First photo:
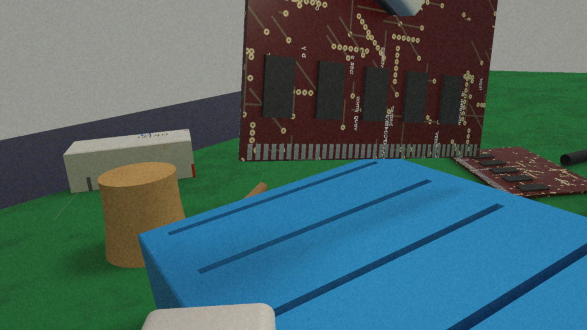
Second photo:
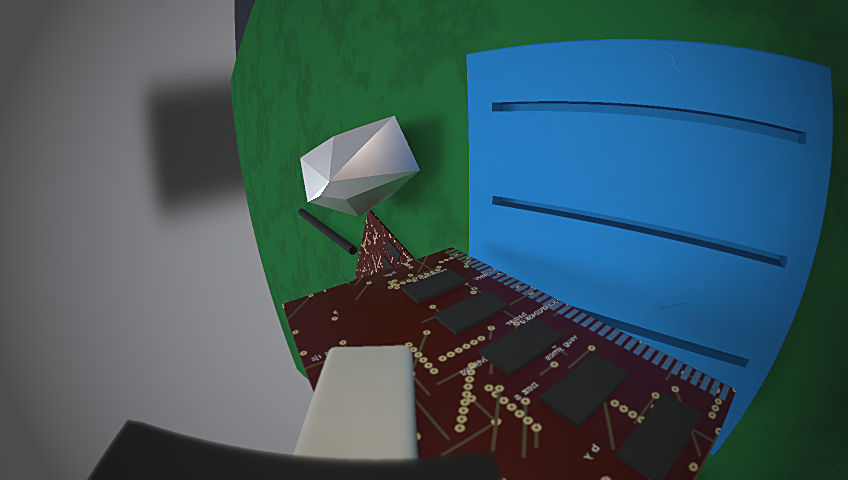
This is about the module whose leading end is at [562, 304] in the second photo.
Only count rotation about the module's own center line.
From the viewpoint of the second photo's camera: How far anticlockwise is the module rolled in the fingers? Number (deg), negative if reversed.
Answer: -1
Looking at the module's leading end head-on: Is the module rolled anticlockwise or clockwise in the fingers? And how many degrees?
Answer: Anticlockwise, 1 deg
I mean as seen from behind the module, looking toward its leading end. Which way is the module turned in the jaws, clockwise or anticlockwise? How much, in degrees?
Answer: Clockwise, 1 deg
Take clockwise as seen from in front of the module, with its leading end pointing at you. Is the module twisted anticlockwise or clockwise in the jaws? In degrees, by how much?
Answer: Anticlockwise, 1 deg
